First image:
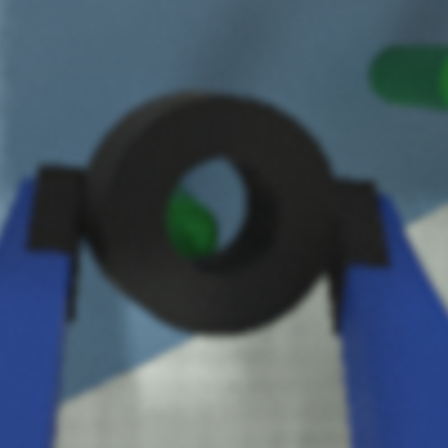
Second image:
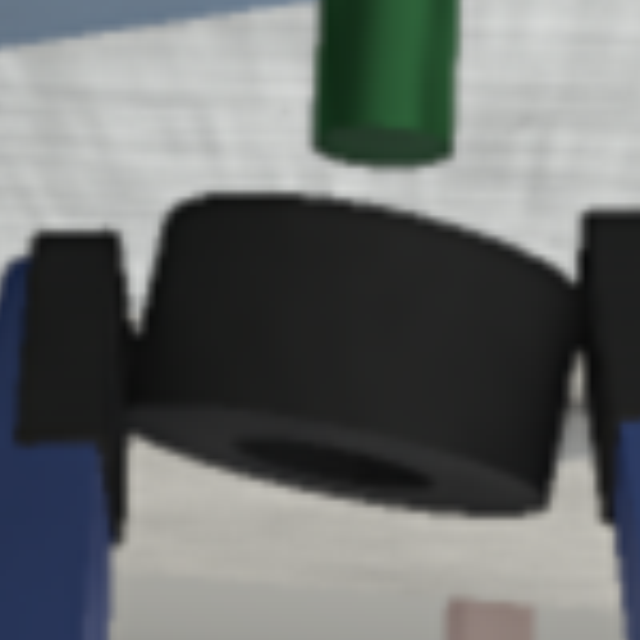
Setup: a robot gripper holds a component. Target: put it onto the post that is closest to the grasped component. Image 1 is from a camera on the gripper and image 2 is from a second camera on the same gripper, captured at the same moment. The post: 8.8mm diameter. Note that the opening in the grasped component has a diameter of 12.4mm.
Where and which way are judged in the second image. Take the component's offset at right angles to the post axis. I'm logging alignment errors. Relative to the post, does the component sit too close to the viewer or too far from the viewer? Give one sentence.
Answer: It sits too far from the viewer.

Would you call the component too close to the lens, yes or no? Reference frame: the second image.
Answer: No

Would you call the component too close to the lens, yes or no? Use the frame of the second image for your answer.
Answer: No

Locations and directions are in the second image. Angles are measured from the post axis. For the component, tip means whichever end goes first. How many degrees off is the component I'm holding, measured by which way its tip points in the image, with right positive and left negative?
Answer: 8°
